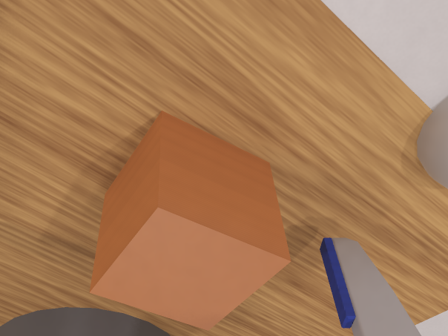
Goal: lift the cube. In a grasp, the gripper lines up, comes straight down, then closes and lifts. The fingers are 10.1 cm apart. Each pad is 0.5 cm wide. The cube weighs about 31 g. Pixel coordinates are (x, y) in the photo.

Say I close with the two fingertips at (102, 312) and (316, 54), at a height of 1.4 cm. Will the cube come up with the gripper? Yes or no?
Yes
